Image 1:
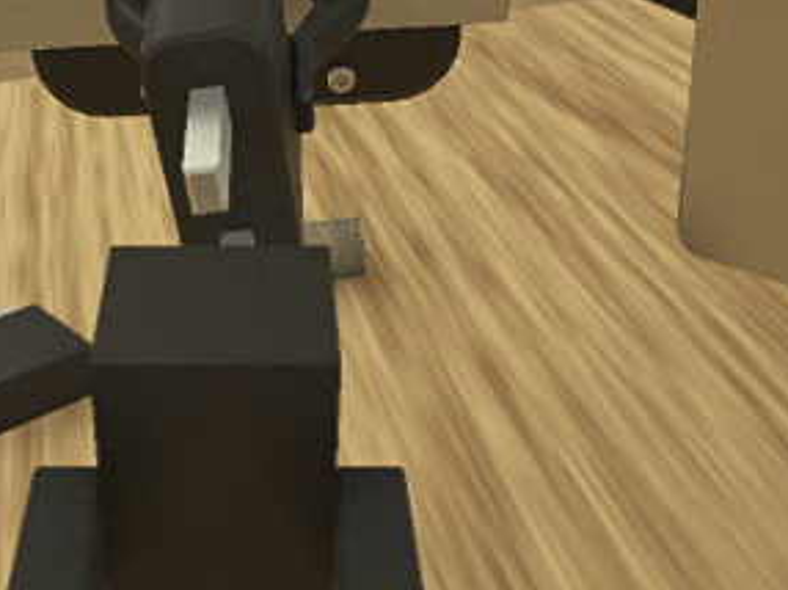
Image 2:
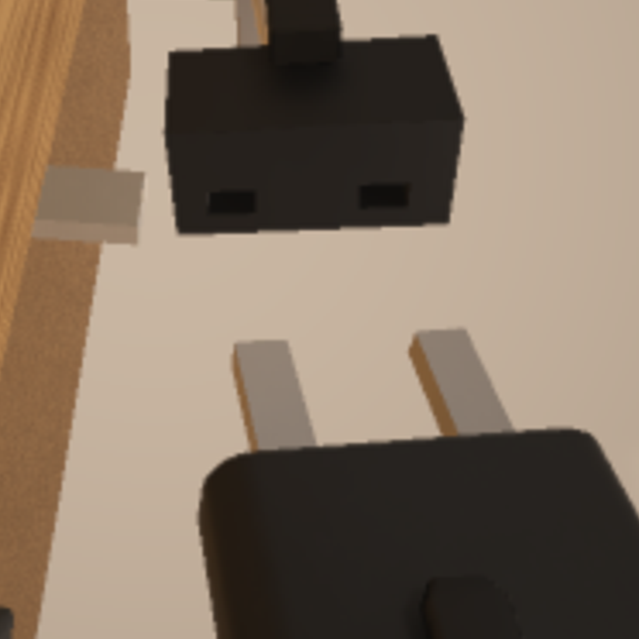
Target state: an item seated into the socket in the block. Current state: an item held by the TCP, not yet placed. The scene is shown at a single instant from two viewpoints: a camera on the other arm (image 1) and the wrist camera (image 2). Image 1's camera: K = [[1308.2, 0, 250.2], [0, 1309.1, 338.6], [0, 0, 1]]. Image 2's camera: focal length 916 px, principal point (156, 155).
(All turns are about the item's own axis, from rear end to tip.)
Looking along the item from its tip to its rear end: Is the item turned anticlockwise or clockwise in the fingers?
Anticlockwise
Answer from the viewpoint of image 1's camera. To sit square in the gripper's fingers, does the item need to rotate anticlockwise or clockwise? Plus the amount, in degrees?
Clockwise, 5°
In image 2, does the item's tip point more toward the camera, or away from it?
Away
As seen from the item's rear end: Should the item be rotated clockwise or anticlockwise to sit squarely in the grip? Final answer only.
Anticlockwise
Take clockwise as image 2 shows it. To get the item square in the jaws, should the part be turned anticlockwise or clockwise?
Anticlockwise
